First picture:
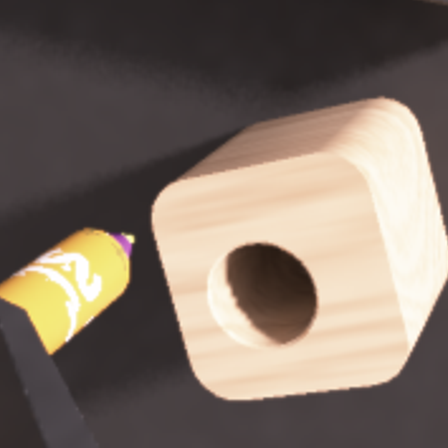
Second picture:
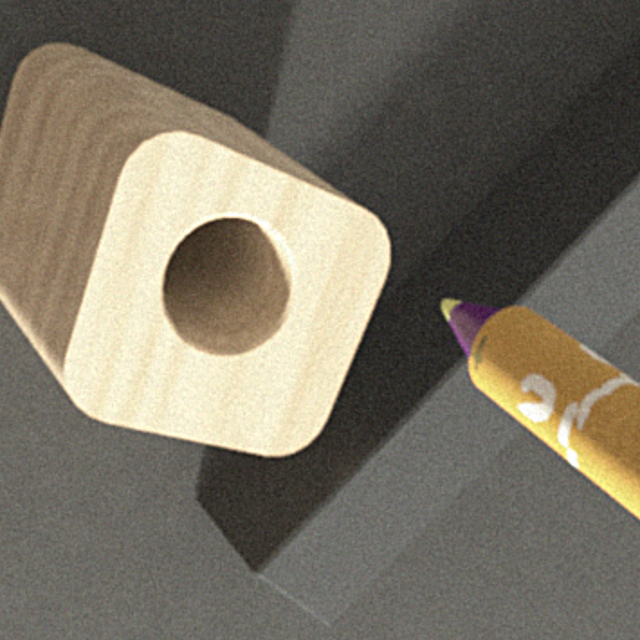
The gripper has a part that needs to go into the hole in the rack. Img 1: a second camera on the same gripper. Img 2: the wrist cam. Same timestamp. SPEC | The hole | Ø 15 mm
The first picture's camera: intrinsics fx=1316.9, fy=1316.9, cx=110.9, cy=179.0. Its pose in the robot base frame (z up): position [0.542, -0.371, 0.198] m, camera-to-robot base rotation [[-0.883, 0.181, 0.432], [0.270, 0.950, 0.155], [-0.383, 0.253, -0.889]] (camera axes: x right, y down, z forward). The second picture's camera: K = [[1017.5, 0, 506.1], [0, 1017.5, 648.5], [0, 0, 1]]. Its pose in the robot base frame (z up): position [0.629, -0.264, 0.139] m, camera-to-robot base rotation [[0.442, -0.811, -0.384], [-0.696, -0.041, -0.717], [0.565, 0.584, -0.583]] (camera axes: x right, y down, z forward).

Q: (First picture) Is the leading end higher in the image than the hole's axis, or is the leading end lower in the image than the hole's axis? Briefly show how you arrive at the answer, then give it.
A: Leading end at [129, 238], hole at [262, 296]
Gap along the axis ≈ 16.1 mm
Pushed straight in, it lands at [172, 204]
Its miss has a component of 79.8 px up in the image
Scale that way ≈ 6.83 px/mm
Offset = 79.8 / 6.83 = 11.7 mm
=> higher
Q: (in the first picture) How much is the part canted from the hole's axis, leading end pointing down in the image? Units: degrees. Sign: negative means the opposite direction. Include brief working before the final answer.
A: Leading end at [129, 238]
20 mm back along its center line: [66, 287]
If it were straight, that would be at [65, 289]
The difference has a component of 2.3 px up in the image
At about 8.17 px/mm, that's 2.3 / 8.17 = 0.3 mm
Its back end leans asin(0.3 / 20) = 1° that way, so its leading end points down in the image
=> 1
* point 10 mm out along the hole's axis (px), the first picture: [240, 321]
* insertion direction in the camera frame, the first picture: [0.38, -0.25, 0.89]
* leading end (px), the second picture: [444, 303]
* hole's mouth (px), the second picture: [231, 287]
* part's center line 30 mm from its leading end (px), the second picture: [619, 435]
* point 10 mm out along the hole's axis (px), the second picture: [270, 323]
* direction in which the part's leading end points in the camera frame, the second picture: [-0.57, -0.59, 0.57]
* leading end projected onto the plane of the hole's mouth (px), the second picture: [372, 250]
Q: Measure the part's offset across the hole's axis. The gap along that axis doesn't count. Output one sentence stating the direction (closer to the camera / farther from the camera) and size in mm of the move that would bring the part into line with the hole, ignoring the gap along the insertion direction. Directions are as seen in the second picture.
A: Move it 11.8 mm closer to the camera.
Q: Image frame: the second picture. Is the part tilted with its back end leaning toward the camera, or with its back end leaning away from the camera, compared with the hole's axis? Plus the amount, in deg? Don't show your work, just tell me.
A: away, 1°
